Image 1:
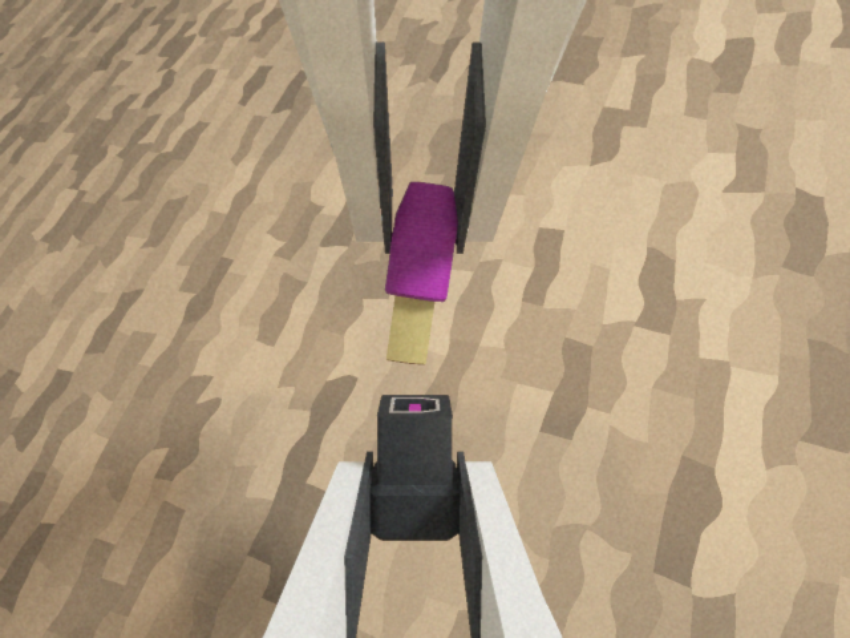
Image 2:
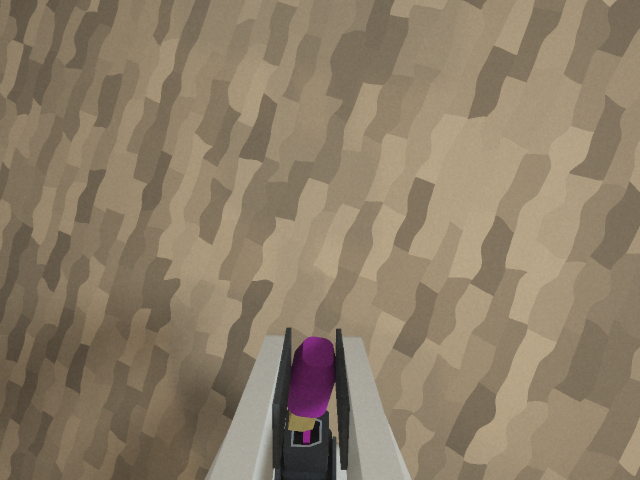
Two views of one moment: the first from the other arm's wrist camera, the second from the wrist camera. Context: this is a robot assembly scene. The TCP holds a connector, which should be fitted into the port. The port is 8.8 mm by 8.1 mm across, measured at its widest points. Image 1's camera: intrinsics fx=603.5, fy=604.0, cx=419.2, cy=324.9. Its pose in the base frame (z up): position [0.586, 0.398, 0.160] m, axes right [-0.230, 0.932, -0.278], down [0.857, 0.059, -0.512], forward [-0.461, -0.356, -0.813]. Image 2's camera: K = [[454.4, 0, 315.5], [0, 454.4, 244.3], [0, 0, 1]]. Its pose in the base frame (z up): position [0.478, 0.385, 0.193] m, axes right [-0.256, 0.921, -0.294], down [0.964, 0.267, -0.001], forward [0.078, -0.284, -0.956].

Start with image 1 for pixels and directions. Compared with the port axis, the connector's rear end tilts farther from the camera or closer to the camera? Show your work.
If it were straight, the connector would be seen about 77° from end-on
It's seen about 81° from end-on
Its rear end leans 81 - 77 = 4° farther from the camera, so its leading end points closer to the camera
Final answer: Farther
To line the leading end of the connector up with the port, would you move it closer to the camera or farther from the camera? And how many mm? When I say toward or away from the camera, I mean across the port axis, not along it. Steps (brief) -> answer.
Image 1: leading end at (406, 360), port at (414, 404)
Image 2: leading end at (301, 419), port at (306, 431)
Let g be the gap along the axis, d the offset away from image 1's camera, and s the offset to the right in image 1
s ≈ -1.6 mm
In image 1 it looks 8.3 mm out along the axis: 0.96 g + 0.29 d = 8.3
In image 2 it looks 3.3 mm out along the axis: 0.43 g + 0.9 d - 0.04 s = 3.3
Solving: g = 8.8 mm, d = -0.6 mm
Final answer: Farther, 0.6 mm
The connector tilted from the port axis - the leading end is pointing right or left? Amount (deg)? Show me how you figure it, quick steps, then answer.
Leading end at (406, 360)
30 mm back along its center line: (429, 199)
If it were straight, that would be at (405, 197)
The difference has a component of 24.0 px right
At about 5.51 px/mm, that's 24.0 / 5.51 = 4.4 mm
Its rear end leans asin(4.4 / 30) = 8° that way, so its leading end points left
Final answer: Left, 8°
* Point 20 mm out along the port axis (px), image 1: (414, 301)
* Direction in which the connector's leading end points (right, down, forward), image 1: [-0.14, 0.98, 0.10]
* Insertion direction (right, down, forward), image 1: [0.00, 0.99, 0.16]
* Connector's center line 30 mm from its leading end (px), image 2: (316, 357)
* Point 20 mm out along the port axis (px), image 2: (306, 398)
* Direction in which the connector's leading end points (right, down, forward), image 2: [-0.16, 0.77, 0.62]
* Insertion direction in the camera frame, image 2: [-0.01, 0.74, 0.67]
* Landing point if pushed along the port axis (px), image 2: (301, 433)
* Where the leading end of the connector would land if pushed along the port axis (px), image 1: (406, 406)
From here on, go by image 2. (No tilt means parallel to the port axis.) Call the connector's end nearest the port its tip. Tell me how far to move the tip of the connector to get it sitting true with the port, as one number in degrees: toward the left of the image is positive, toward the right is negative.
-9°
